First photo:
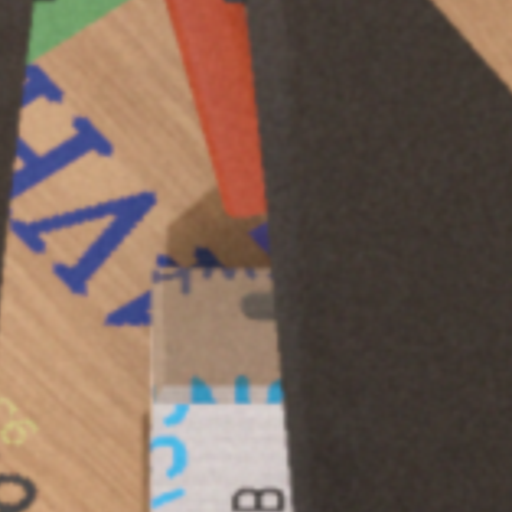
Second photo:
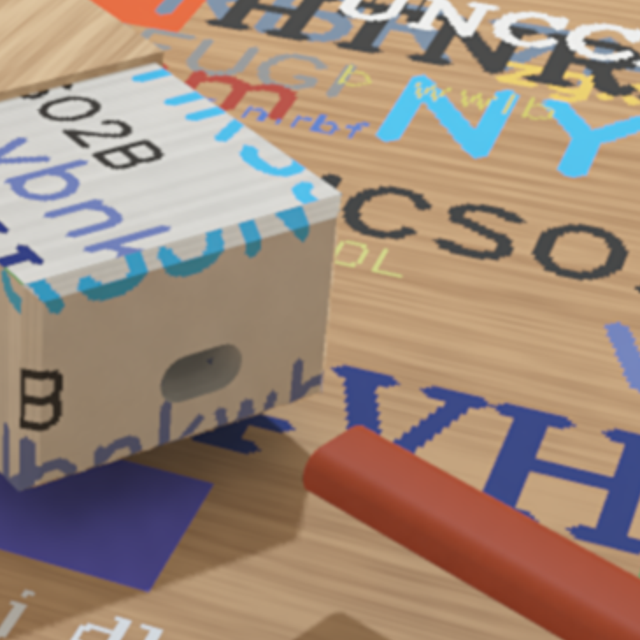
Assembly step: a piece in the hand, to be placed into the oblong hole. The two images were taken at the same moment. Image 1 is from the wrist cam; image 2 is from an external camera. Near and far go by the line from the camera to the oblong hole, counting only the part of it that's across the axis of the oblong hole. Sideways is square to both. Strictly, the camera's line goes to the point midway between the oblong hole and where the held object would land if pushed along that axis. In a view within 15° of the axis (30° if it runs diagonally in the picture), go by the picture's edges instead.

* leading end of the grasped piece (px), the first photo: (259, 202)
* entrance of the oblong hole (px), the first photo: (274, 305)
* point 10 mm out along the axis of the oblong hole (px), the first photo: (278, 241)
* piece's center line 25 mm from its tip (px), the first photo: (210, 25)
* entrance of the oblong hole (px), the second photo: (201, 373)
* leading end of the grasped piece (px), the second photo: (332, 456)
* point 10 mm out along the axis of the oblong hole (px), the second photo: (266, 430)
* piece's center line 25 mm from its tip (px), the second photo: (590, 603)
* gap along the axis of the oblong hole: 15.8 mm
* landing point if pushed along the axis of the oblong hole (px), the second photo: (224, 364)
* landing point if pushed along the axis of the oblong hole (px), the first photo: (254, 306)
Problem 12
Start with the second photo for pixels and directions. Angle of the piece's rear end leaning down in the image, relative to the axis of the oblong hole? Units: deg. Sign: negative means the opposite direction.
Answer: -10
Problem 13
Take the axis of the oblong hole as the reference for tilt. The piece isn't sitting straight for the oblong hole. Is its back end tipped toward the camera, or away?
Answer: Away
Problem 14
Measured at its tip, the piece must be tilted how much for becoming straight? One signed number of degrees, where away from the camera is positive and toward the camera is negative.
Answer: +11°
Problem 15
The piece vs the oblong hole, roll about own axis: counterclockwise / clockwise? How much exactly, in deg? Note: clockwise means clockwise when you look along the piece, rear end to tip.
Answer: 0 degrees
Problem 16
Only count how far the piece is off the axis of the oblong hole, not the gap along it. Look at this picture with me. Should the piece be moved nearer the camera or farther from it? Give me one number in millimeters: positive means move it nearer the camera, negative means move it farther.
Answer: +1.5 mm
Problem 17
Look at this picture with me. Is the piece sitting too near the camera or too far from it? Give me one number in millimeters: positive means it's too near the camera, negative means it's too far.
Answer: -1.5 mm
